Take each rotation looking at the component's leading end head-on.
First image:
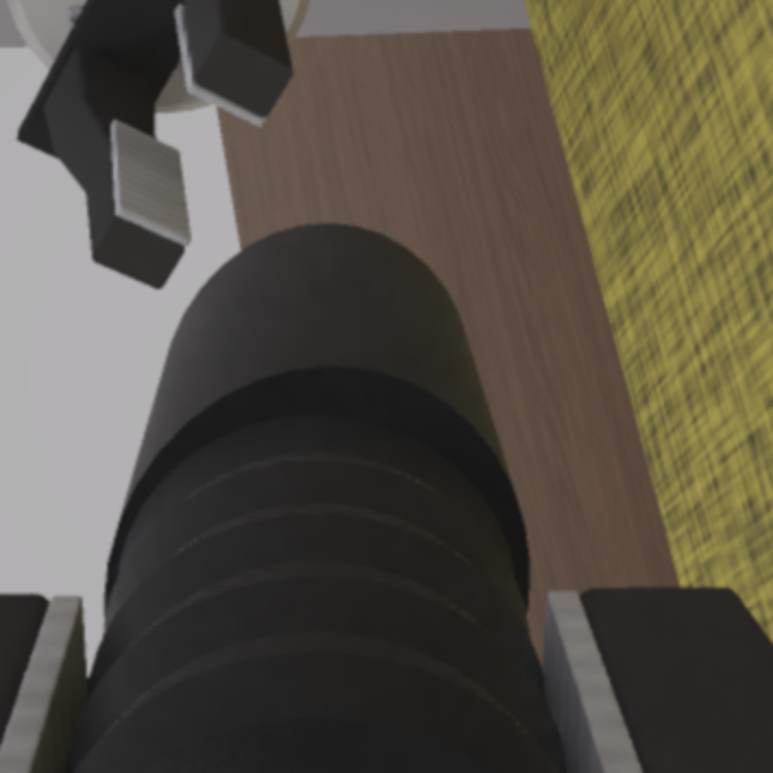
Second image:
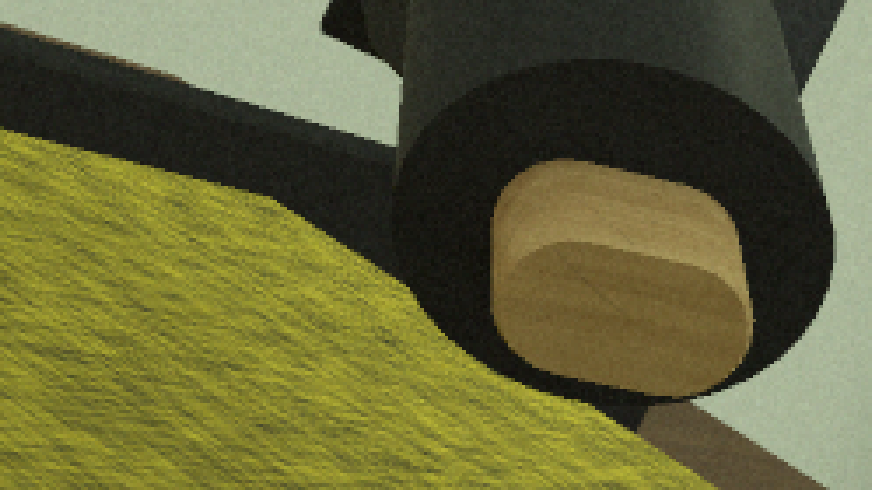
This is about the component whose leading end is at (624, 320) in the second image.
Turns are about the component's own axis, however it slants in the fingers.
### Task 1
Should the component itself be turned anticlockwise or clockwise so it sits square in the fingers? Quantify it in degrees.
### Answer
13° clockwise
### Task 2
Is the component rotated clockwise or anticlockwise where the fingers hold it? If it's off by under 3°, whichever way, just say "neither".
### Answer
anticlockwise
